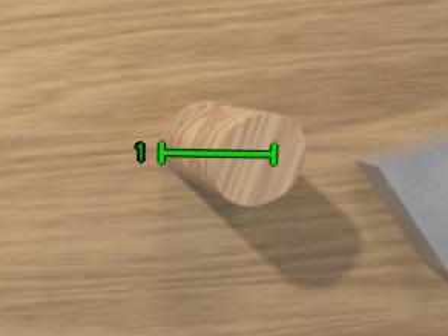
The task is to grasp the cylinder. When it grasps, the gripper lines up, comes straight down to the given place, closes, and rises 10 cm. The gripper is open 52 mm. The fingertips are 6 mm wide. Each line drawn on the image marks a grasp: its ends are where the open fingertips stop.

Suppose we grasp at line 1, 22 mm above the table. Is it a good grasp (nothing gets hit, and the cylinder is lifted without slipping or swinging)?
Yes
